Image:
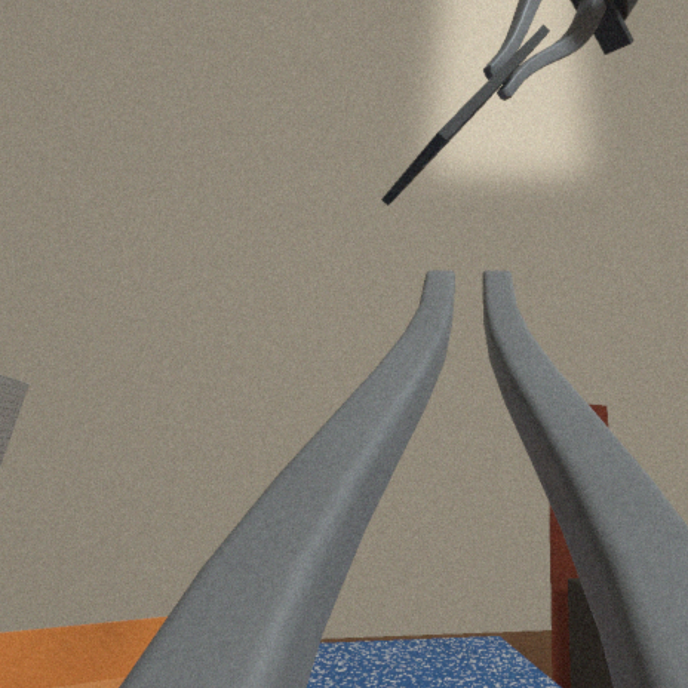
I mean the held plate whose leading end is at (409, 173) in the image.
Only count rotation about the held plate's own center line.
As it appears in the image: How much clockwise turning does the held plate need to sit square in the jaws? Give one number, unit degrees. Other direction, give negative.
18

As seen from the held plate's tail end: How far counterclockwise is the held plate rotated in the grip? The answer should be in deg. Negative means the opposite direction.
-18

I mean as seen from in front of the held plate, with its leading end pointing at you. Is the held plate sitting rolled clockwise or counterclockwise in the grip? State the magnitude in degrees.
counterclockwise, 18°
